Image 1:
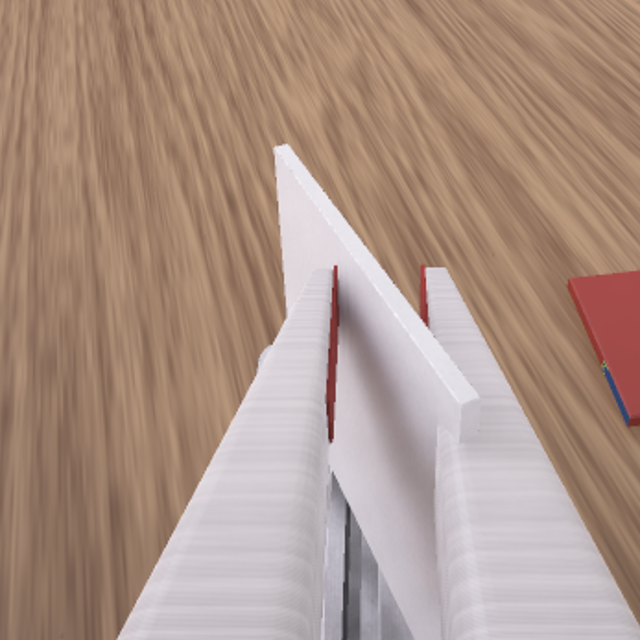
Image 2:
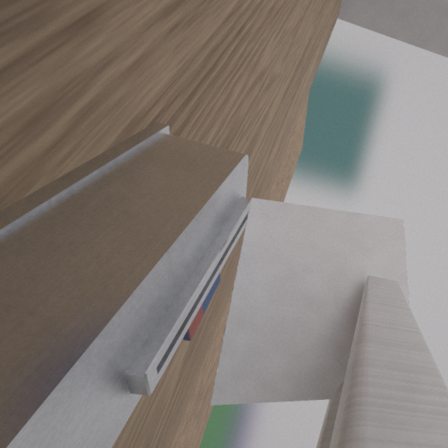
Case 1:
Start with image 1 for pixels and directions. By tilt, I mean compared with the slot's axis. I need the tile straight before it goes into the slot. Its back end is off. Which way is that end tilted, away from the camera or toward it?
Away from the camera.
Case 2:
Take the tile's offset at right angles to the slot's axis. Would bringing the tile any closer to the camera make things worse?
Yes
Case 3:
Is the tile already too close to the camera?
Yes
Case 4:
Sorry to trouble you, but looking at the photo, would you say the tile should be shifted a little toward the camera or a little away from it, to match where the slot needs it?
away
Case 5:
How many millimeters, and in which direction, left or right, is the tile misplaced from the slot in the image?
1.3 mm, right
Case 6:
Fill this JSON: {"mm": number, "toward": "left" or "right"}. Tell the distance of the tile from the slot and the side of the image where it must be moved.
{"mm": 1.3, "toward": "left"}
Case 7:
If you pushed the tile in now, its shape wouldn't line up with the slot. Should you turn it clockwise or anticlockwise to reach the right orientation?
Turn it clockwise.
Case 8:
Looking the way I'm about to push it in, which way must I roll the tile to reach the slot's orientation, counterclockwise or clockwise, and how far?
Clockwise, 26°.
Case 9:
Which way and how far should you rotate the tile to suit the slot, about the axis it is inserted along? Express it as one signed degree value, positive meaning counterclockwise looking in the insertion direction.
-26°
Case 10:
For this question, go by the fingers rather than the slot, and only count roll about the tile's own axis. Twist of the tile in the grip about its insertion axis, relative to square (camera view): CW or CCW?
CCW
